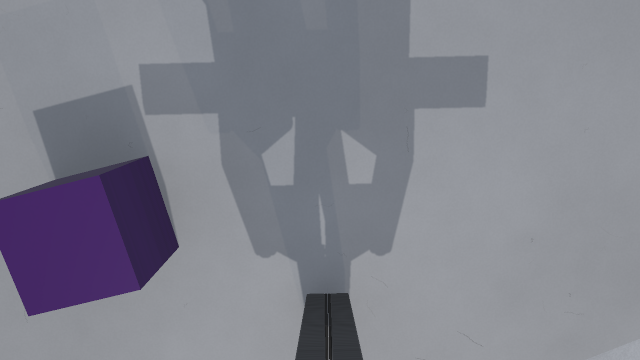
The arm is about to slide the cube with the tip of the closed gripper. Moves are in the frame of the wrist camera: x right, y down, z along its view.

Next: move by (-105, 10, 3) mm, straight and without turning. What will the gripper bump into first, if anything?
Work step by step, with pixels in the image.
Path of the gripper's tip: (328, 317) to (60, 341)
Height above the table: 5 mm to 5 mm
Nothing is in the way.
Answer: Nothing

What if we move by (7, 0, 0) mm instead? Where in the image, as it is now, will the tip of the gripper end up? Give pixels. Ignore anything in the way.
(345, 317)
